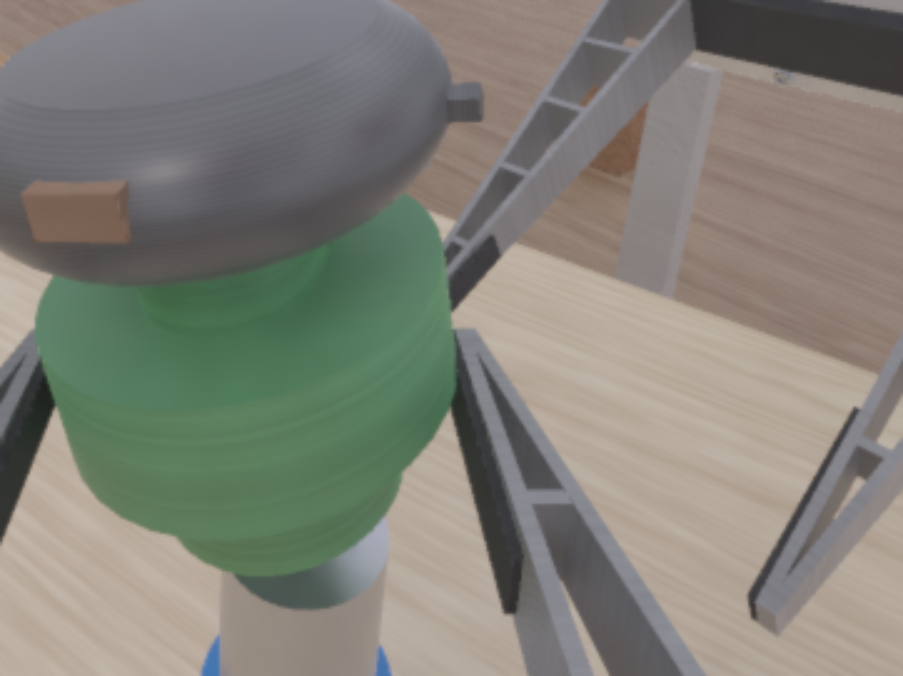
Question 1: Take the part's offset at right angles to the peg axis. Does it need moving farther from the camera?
Yes.
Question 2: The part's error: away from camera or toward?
Toward the camera.
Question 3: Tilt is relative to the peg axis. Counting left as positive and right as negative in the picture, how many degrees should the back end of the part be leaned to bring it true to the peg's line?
-11°
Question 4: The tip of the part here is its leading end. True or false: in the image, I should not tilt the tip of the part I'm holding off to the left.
False
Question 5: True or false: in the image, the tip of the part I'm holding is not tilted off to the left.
True
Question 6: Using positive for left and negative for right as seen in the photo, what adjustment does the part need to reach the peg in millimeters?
-3.3 mm
